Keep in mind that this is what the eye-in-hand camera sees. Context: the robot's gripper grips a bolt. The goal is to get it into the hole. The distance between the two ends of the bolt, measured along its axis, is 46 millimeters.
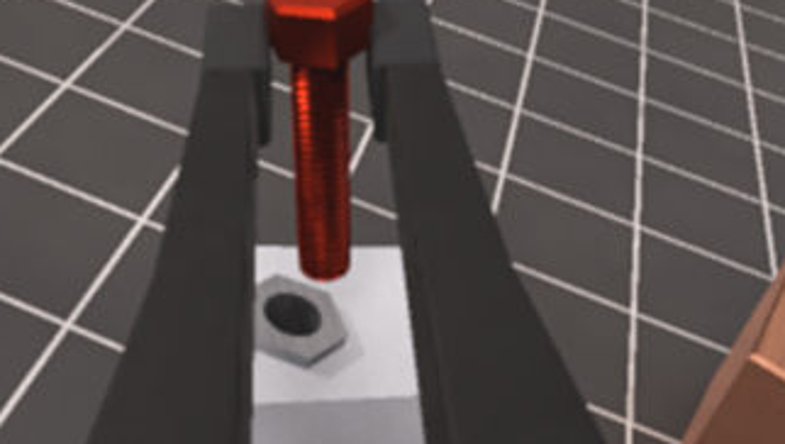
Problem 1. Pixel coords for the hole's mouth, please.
x=292, y=314
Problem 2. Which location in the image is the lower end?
x=324, y=265
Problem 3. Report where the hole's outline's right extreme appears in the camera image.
x=321, y=325
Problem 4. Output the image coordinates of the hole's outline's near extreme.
x=285, y=334
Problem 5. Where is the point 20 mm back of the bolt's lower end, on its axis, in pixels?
x=321, y=154
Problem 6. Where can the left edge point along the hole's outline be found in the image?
x=264, y=303
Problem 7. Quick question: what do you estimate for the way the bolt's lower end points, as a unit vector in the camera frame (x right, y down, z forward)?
[0.04, 0.86, 0.51]
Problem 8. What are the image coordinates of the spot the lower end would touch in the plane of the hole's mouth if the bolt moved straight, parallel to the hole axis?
x=302, y=327
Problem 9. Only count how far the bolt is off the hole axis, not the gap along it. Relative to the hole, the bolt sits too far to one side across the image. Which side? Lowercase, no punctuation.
right
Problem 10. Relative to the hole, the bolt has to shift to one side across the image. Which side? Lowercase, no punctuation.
left
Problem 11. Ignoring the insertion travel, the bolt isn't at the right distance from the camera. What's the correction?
Move it farther from the camera.
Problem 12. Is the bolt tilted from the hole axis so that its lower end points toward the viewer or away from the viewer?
away
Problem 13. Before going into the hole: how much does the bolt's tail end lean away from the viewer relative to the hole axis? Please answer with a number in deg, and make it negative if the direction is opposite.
-6
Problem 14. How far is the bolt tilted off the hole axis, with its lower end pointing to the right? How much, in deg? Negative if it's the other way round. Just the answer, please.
+16
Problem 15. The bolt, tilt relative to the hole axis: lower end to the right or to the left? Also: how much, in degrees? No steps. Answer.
right, 16°
